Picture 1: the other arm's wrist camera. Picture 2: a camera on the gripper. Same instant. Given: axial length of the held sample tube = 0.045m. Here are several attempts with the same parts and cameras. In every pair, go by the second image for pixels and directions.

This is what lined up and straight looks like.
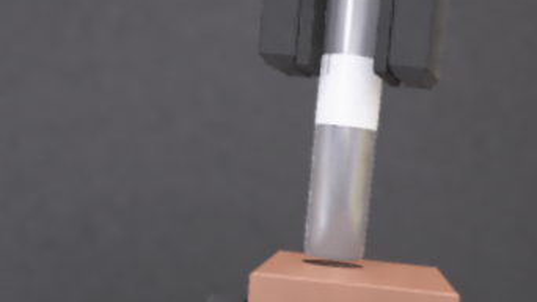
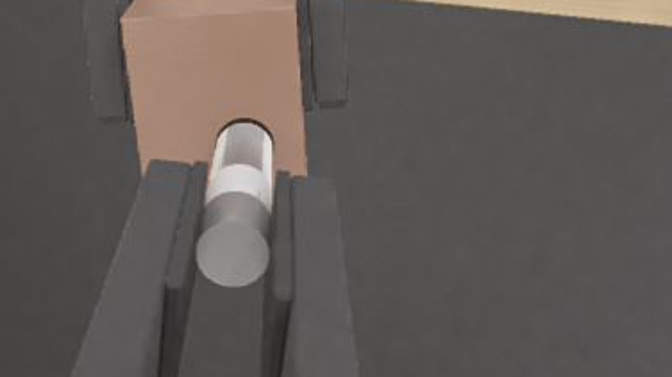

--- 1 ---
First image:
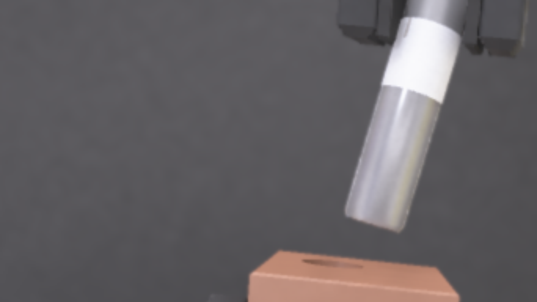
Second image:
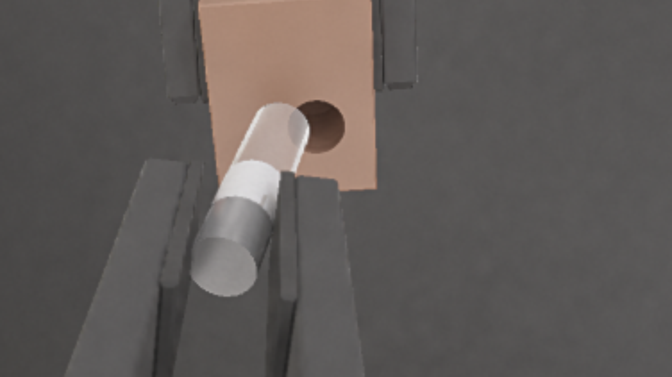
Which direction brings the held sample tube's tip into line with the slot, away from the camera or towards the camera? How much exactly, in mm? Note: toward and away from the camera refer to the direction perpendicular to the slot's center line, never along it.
Away, 4 mm

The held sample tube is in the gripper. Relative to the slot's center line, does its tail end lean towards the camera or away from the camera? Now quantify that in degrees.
Away, 4°
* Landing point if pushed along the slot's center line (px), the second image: (282, 110)
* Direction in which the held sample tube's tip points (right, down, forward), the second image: [0.21, -0.52, 0.83]

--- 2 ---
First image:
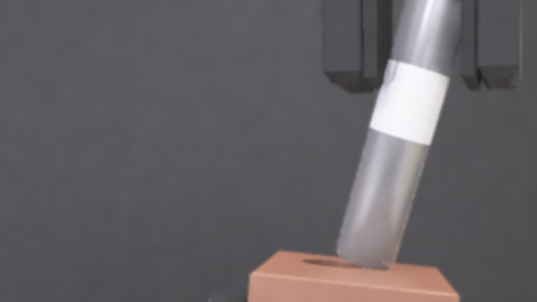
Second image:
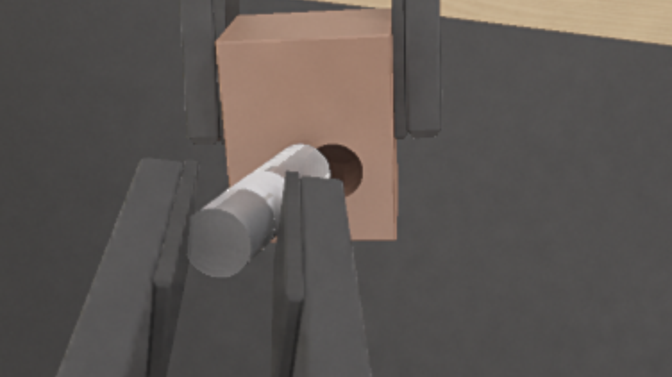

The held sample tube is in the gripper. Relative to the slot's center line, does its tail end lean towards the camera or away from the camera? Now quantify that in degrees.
Towards, 3°
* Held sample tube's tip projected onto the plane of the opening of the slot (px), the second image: (304, 168)
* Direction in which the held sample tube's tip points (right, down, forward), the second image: [0.32, -0.27, 0.91]
